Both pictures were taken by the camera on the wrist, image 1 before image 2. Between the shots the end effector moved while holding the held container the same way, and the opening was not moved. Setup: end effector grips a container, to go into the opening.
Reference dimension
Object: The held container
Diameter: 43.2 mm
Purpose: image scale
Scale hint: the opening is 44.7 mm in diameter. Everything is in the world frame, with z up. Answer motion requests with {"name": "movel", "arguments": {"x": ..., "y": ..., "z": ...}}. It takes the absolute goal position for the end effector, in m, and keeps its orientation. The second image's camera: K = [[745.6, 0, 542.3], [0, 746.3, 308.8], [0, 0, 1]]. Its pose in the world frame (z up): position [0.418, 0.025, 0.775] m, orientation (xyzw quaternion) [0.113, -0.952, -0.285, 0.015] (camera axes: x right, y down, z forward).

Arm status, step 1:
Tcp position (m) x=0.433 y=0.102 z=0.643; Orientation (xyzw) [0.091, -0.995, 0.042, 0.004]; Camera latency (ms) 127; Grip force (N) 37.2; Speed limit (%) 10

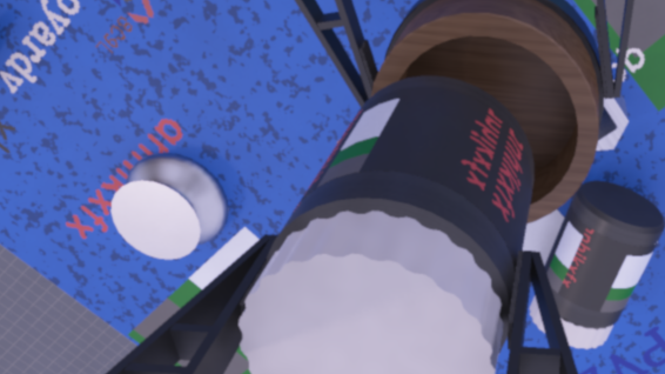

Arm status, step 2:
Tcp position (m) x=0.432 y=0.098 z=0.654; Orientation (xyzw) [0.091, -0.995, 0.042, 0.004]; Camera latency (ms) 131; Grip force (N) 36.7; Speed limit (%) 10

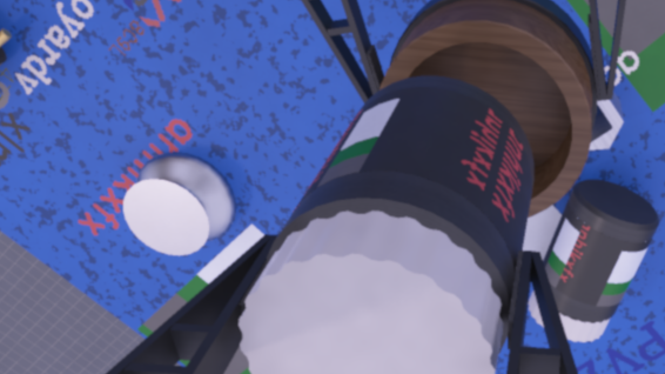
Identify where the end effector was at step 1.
x=0.433 y=0.102 z=0.643

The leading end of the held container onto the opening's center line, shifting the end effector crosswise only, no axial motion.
{"name": "movel", "arguments": {"x": 0.425, "y": 0.097, "z": 0.654}}

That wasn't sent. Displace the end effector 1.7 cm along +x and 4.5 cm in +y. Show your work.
Now at x=0.432 y=0.098 z=0.654
Move by x=0.017 y=0.045 z=0.000
x: 0.432 + 0.017 = 0.449
y: 0.098 + 0.045 = 0.143
z: 0.654 + 0.000 = 0.654
Answer: {"name": "movel", "arguments": {"x": 0.449, "y": 0.143, "z": 0.654}}

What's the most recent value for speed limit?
10%
